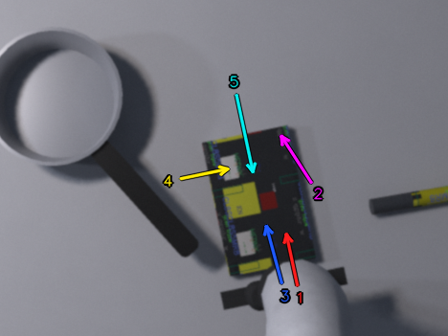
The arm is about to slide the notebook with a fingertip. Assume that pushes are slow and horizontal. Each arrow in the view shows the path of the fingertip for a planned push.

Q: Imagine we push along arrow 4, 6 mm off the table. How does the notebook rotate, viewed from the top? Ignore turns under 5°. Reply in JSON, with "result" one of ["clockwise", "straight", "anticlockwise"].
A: {"result": "clockwise"}
